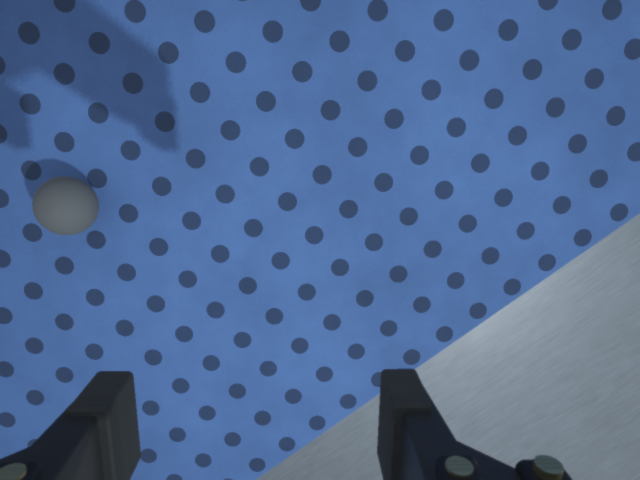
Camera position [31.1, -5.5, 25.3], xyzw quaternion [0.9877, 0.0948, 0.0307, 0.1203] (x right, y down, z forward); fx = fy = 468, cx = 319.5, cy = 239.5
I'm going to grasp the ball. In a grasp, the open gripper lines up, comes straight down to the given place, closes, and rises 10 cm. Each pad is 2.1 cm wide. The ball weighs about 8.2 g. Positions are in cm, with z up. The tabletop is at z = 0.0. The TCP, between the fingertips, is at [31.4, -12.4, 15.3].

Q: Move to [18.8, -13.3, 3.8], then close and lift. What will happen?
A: The fingers miss it, and close on air.

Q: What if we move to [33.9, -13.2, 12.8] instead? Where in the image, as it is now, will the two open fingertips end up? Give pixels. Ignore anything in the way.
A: [248, 401] and [439, 399]

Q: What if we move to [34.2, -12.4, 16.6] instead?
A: [247, 470] and [509, 466]
